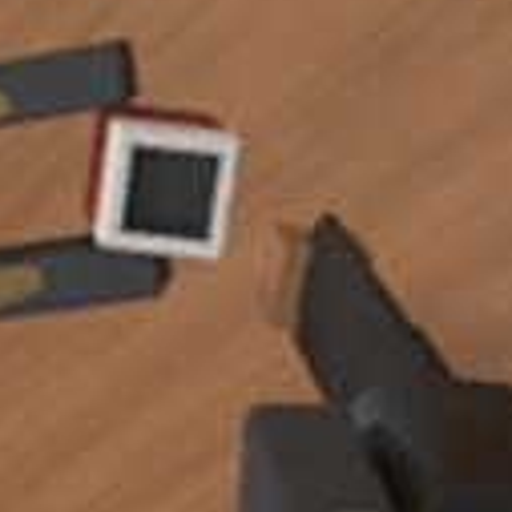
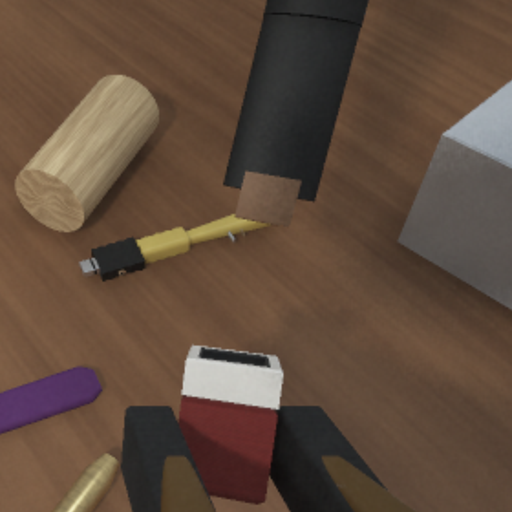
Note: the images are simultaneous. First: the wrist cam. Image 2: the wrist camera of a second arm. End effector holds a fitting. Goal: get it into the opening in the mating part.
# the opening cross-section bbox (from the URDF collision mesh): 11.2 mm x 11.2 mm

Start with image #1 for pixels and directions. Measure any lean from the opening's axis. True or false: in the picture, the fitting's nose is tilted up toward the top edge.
True
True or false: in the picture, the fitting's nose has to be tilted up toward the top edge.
False
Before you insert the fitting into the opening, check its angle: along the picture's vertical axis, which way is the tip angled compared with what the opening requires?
Up
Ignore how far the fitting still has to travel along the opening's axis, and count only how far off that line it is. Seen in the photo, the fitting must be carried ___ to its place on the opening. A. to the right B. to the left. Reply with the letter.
B
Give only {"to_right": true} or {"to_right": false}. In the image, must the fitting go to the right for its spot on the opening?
{"to_right": false}
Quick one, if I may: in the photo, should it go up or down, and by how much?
Up, 3.3 mm
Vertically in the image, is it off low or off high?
Low
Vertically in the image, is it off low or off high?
Low
